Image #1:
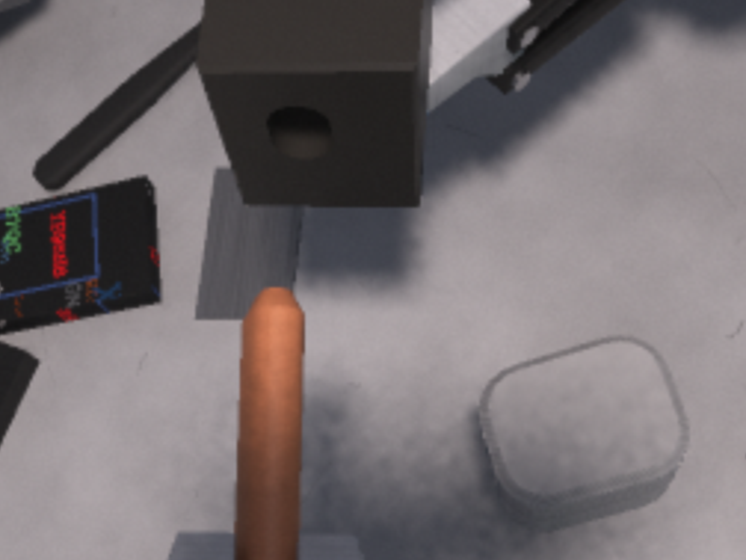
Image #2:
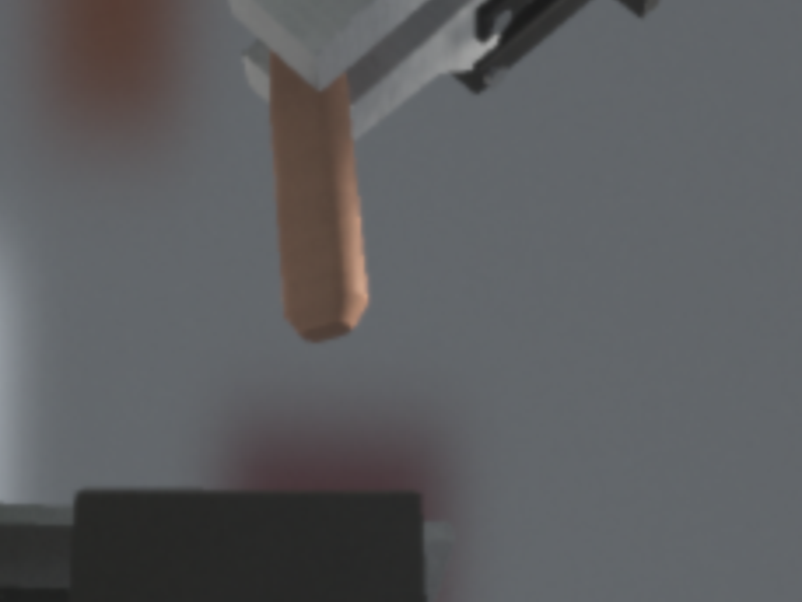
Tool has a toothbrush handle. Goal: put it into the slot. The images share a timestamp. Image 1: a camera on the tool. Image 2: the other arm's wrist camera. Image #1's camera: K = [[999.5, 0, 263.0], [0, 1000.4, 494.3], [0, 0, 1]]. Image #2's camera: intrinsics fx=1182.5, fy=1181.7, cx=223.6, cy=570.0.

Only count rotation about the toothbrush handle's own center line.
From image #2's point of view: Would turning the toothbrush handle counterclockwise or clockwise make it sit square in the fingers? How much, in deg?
clockwise, 19 degrees

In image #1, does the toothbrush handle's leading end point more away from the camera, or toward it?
away

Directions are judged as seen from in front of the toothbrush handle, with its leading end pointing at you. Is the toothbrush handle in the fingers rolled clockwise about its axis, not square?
no

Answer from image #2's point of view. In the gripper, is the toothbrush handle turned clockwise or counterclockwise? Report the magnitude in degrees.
counterclockwise, 19 degrees

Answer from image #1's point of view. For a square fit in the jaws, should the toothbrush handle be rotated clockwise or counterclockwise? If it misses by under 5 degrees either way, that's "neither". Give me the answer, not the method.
counterclockwise
